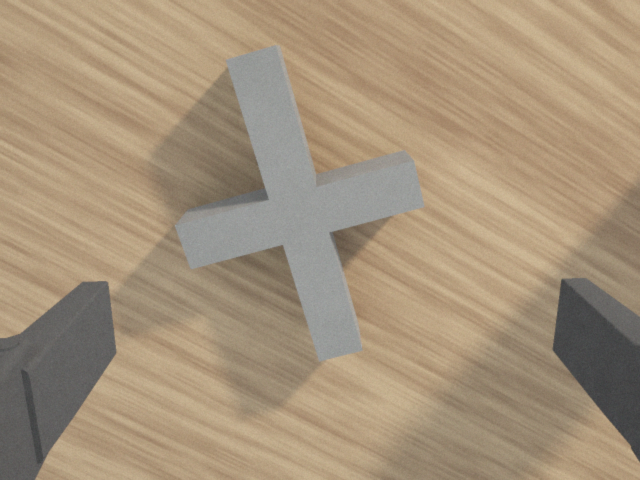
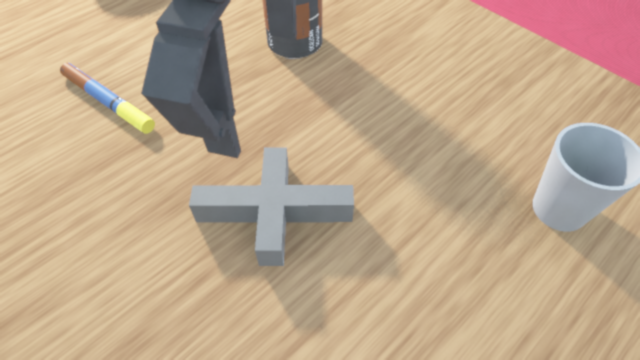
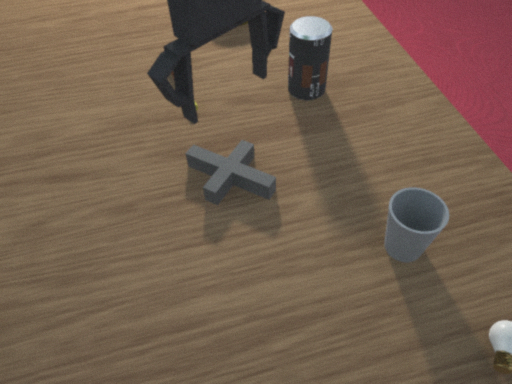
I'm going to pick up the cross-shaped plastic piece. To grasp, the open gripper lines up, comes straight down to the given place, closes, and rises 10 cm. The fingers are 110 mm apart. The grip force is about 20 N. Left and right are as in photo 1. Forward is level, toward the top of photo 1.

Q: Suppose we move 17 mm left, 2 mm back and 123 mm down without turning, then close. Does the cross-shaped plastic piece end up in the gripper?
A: No

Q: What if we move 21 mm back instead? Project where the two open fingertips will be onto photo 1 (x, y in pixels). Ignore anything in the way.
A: (121, 392) and (547, 389)

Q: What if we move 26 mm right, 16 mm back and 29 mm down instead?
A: (235, 324) and (599, 321)
